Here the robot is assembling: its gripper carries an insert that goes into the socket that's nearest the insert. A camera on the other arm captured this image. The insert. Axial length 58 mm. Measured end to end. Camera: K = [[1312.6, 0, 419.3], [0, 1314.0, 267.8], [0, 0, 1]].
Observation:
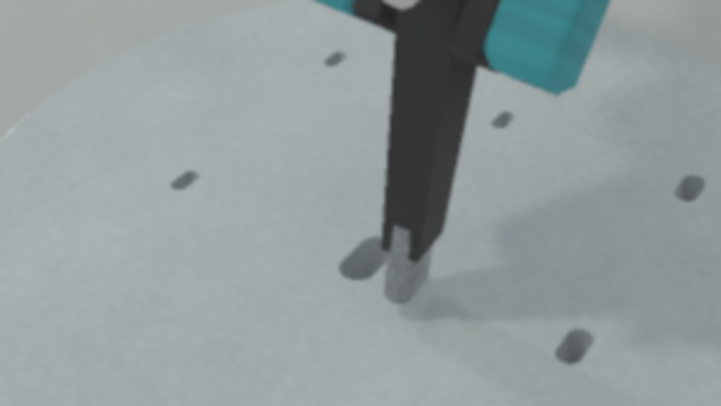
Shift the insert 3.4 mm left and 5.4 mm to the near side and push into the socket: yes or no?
No. That move goes the wrong way. Swing the insert's rear end 4.1° left and 3.0° to the near side, pivoting on its leading end. Roll it 4.9° clockwise, as seen from its rear end. Shift the insert 3.4 mm left and 5.4 mm to the far side. Then guide it straight in.
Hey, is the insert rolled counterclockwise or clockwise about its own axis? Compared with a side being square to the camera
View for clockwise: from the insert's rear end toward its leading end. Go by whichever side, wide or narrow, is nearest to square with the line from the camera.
clockwise
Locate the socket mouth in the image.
(367, 258)
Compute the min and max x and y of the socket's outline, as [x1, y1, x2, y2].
[339, 236, 395, 280]
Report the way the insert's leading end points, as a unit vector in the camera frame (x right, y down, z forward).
[-0.11, 0.78, 0.61]
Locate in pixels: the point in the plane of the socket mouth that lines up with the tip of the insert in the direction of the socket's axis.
(405, 300)
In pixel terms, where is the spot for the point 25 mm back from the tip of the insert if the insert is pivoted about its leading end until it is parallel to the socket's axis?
(418, 27)
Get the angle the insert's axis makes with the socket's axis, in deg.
5.1°
